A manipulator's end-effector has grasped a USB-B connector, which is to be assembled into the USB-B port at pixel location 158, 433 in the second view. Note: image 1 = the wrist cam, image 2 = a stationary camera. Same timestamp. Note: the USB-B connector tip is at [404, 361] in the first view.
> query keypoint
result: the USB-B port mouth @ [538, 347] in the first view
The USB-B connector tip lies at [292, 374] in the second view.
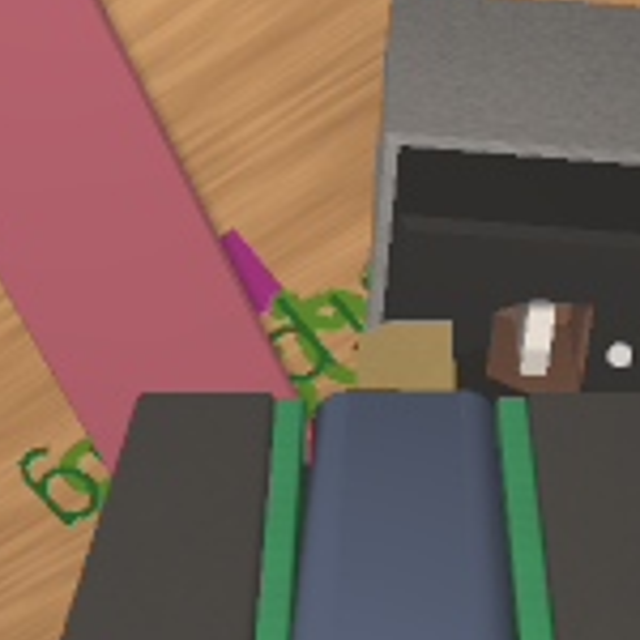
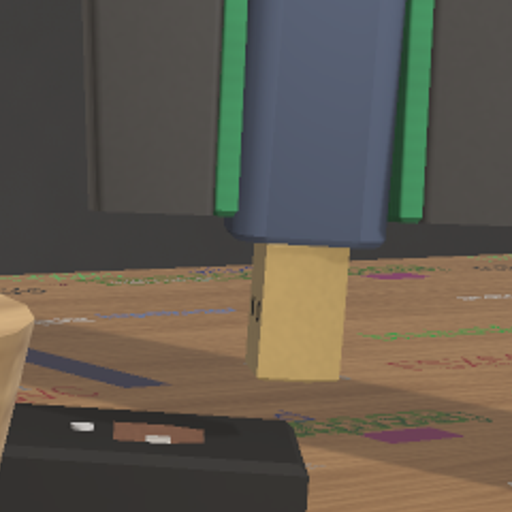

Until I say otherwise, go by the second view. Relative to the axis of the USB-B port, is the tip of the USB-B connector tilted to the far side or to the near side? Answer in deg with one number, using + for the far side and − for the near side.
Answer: 0

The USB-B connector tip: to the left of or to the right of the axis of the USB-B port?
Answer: Right

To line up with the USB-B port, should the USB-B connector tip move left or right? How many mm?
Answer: Left, 11.3 mm

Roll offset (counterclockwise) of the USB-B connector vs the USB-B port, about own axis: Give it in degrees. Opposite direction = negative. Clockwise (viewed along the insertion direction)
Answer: 5

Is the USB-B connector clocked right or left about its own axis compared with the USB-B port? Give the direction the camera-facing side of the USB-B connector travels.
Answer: Right

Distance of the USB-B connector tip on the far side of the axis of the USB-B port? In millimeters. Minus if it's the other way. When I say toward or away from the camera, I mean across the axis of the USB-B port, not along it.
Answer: -0.9

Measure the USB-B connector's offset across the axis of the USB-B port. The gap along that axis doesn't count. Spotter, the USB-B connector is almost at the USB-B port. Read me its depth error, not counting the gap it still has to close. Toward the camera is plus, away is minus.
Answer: +0.9 mm

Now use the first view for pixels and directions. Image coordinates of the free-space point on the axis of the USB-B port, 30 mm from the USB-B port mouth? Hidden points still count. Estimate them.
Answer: [567, 573]

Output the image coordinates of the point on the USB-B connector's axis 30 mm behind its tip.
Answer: [402, 604]

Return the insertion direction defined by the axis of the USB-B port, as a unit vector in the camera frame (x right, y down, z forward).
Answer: [0.01, -0.44, 0.90]

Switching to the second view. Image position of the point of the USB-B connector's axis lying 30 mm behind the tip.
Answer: [319, 31]

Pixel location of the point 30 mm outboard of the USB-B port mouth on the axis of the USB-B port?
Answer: [181, 96]

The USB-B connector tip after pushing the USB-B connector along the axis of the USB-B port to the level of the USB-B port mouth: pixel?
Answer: [286, 444]

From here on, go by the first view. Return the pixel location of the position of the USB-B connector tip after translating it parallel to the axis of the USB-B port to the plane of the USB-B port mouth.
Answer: [404, 322]
